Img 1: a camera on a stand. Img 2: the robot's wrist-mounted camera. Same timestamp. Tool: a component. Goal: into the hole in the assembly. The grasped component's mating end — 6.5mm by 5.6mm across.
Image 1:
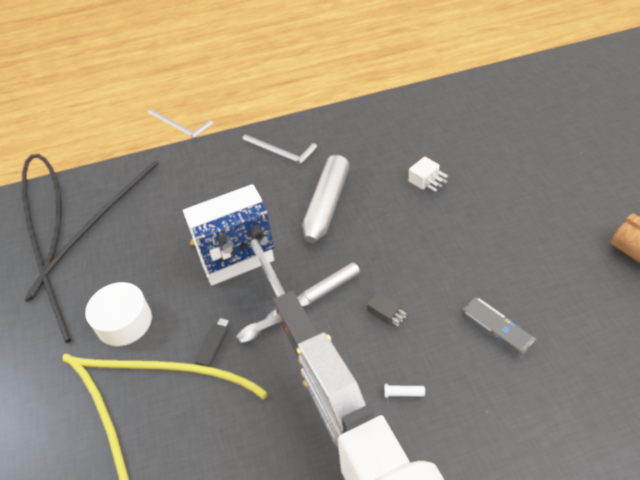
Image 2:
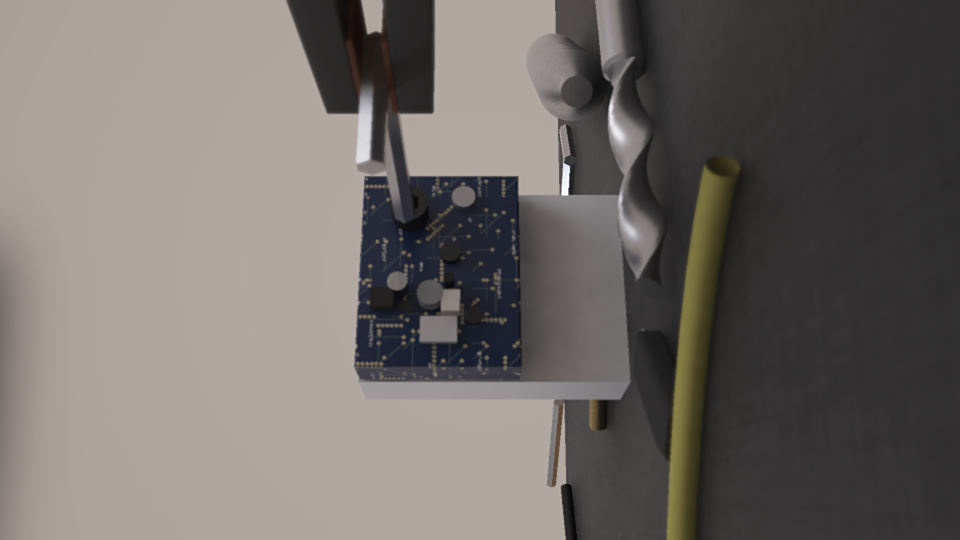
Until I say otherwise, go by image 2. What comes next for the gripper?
Shift the component 1.6 mm right and 5.6 mm away from the camera. Then guide it straight in.
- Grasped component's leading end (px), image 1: (253,241)
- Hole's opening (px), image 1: (258,236)
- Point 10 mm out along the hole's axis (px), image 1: (262,244)
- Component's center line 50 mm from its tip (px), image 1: (275,284)
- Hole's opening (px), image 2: (408,202)
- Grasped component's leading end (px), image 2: (405,214)
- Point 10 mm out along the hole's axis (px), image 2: (406,187)
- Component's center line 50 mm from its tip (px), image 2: (389,126)
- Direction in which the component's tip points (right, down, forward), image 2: [0.00, 0.38, 0.93]
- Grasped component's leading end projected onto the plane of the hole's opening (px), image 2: (406,219)
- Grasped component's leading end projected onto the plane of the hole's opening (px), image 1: (252,238)
